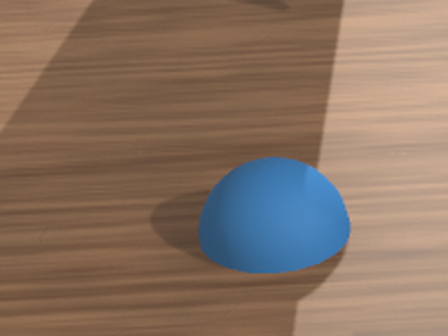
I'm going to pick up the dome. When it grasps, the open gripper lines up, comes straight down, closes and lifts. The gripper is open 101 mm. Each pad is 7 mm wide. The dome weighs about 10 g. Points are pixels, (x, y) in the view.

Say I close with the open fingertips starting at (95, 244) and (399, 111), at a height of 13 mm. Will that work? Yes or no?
No
